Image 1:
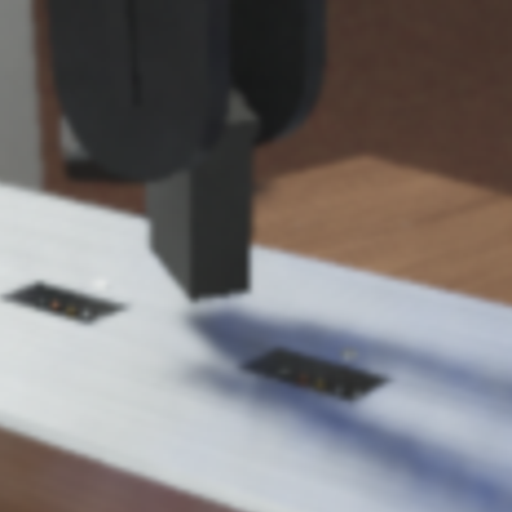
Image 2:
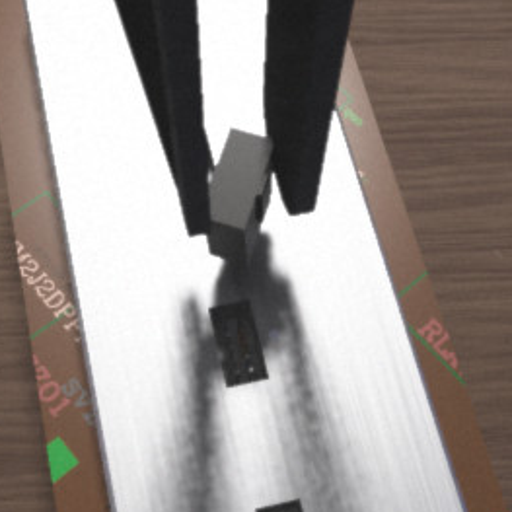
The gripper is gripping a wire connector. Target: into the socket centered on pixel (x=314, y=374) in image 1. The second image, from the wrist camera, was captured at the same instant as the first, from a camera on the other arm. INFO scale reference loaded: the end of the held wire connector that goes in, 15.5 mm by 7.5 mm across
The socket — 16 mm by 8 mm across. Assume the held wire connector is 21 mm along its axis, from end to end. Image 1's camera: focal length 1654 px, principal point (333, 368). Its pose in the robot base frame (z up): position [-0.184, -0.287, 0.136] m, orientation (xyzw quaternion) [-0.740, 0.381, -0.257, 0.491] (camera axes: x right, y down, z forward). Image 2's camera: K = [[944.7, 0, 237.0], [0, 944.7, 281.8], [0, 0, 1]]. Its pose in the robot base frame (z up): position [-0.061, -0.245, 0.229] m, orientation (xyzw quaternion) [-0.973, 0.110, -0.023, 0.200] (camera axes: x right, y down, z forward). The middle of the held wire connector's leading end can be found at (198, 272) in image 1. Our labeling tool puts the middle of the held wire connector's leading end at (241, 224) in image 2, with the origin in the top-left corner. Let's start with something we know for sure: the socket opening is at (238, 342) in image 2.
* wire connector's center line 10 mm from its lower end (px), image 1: (198, 192)
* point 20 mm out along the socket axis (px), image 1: (314, 197)
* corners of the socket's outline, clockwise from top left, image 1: (234, 368), (278, 346), (394, 379), (353, 403)
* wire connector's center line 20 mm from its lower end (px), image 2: (237, 179)
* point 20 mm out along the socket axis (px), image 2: (238, 301)
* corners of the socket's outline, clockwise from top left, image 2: (207, 308), (249, 299), (269, 378), (226, 388)
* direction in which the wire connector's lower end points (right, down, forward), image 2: [0.04, 0.31, 0.95]
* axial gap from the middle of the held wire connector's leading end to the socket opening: 6 mm
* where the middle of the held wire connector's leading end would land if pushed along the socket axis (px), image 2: (241, 237)
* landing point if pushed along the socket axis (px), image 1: (199, 319)

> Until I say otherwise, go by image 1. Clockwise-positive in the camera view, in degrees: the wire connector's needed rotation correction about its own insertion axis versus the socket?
-31°

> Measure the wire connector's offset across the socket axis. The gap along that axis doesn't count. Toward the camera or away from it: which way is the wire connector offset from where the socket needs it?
Away

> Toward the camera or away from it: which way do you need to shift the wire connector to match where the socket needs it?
Toward

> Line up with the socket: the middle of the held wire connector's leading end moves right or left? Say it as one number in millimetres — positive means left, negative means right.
-13

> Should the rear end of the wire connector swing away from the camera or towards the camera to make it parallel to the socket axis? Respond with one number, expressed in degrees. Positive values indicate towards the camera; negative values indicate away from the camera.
-5

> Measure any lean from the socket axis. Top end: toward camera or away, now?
toward

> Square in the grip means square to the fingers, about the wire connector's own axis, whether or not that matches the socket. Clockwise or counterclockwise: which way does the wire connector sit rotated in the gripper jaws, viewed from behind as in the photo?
Clockwise

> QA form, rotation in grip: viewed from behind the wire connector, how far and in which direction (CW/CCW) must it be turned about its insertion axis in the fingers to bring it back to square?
31° CCW
